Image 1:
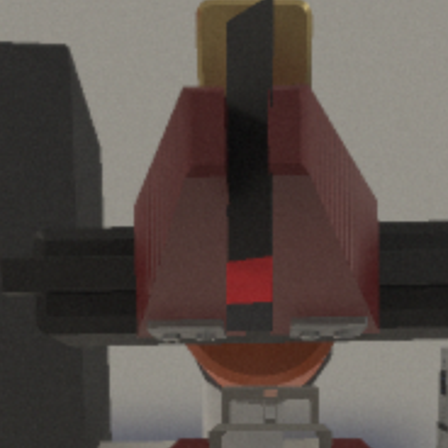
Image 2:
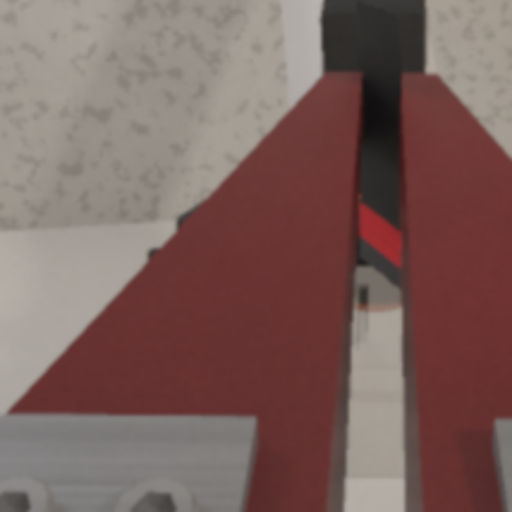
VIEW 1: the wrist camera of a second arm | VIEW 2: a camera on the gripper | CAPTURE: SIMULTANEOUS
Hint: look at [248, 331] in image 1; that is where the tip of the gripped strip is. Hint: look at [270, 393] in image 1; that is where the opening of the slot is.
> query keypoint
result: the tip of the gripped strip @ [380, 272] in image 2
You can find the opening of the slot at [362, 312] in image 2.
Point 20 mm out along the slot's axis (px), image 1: [270, 253]
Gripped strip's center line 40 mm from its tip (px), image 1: [248, 32]
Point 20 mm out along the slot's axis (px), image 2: [360, 212]
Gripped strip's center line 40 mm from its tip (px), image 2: [378, 28]
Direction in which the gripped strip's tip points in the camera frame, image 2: [0.00, 0.94, 0.34]
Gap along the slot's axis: 9.1 mm
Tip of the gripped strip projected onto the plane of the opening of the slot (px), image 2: [381, 316]
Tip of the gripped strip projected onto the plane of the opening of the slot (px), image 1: [248, 393]
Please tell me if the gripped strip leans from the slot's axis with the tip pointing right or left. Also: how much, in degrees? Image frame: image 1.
0°
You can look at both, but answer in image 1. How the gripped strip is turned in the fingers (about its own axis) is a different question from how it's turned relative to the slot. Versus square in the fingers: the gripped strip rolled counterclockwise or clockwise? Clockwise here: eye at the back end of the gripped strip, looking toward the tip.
Counterclockwise
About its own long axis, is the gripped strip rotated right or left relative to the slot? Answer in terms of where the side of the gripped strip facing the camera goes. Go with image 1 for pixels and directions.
Right
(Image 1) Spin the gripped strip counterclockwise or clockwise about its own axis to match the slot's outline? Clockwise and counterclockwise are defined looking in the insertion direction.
Clockwise
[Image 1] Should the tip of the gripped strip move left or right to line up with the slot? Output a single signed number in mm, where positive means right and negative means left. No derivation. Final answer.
3.1
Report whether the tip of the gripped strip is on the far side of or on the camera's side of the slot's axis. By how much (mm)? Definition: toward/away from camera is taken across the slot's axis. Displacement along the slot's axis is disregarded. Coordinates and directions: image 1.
Far side, 1.1 mm
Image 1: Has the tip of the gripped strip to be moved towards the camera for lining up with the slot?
Yes
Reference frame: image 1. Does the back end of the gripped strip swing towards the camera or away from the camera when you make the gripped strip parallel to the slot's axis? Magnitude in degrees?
Away, 9°
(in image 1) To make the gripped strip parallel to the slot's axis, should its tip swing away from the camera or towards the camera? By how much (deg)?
Towards, 9°
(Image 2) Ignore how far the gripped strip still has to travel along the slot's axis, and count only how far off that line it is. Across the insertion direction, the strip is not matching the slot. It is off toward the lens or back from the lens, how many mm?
Toward the lens, 1.1 mm.
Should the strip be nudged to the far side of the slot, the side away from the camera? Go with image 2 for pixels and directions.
Yes
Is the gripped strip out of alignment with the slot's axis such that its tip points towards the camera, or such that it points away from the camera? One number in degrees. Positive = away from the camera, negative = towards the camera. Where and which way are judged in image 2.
-9
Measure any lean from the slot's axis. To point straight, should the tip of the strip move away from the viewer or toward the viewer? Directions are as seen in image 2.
away
